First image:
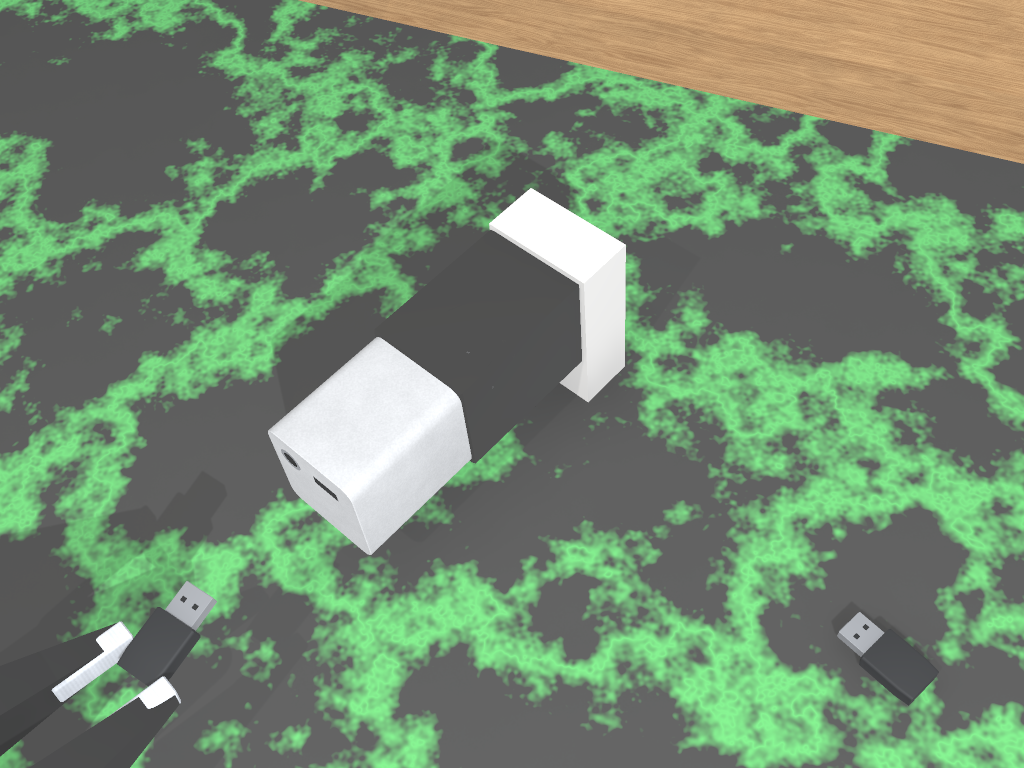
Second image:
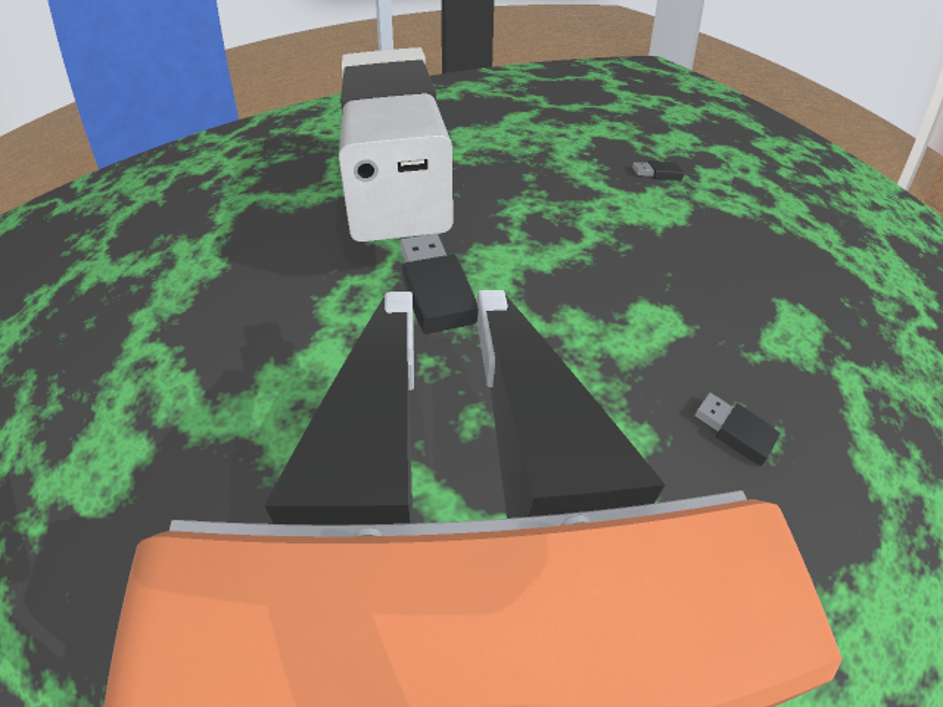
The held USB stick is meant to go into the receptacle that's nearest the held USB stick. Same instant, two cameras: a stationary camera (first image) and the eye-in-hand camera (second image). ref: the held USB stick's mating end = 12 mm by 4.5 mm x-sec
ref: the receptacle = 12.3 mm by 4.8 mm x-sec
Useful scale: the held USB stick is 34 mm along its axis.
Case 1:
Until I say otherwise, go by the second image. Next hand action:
Tilt the held USB stick's back end 8° to the left and 9° nearer to the camera, pivoting on its leading end. Turn it 3° anticlockwise, as seen from its back end. Move the held USB stick 3 mm to the right. Then slide it straight in.
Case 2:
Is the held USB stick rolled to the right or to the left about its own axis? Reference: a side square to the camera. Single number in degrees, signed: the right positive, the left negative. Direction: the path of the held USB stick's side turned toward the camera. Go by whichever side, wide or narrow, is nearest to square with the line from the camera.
17
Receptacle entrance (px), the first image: (325, 488)
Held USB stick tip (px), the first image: (202, 590)
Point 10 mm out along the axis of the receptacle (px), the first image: (305, 507)
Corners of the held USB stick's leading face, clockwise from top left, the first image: (186, 580), (213, 597), (217, 601), (191, 584)
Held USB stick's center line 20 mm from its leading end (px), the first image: (164, 640)
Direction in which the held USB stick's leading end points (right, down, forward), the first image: [0.54, -0.78, 0.33]
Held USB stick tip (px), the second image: (419, 240)
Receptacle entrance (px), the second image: (412, 165)
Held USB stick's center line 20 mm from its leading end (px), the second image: (436, 284)
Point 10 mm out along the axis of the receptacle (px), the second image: (415, 176)
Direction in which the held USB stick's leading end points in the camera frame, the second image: [-0.32, -0.78, 0.53]
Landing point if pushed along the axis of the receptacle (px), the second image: (405, 166)
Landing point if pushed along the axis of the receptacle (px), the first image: (320, 484)
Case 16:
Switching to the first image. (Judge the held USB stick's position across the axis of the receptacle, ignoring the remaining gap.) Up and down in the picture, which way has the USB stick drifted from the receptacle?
Up
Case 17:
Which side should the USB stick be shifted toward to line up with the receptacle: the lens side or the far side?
the lens side
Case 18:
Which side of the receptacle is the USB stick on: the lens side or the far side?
the far side
